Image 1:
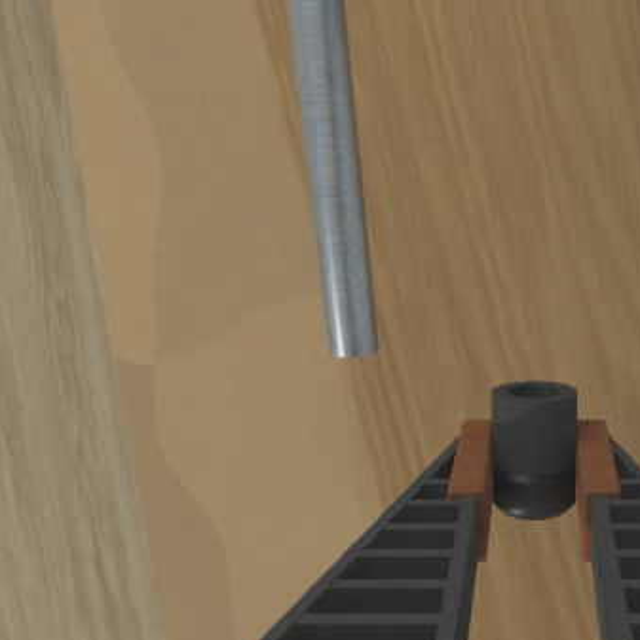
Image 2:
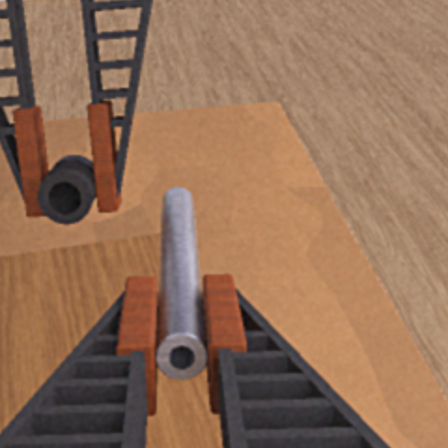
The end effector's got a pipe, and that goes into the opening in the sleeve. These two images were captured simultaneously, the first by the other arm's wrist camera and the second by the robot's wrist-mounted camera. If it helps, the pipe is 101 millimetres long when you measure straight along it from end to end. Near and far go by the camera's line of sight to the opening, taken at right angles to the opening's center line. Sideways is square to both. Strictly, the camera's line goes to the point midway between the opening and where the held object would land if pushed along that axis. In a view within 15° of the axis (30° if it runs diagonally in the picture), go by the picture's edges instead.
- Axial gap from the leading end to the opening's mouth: 7.3 mm
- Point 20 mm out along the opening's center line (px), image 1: [534, 285]
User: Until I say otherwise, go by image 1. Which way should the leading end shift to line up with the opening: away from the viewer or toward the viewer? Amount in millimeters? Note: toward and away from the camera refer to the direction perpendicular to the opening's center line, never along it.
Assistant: 5.4 mm toward
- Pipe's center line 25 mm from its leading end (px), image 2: [178, 228]
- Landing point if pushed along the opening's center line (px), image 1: [356, 389]
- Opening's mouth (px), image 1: [534, 391]
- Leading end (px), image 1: [354, 351]
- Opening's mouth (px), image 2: [64, 198]
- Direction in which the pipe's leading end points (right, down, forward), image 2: [-0.01, -0.40, 0.92]
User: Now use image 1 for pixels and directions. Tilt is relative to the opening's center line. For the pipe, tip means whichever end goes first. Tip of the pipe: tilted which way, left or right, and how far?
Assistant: 2° to the right
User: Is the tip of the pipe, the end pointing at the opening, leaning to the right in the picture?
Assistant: Yes
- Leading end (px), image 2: [177, 202]
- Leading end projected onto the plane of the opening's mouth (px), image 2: [178, 196]
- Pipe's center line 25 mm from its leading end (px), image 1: [339, 215]
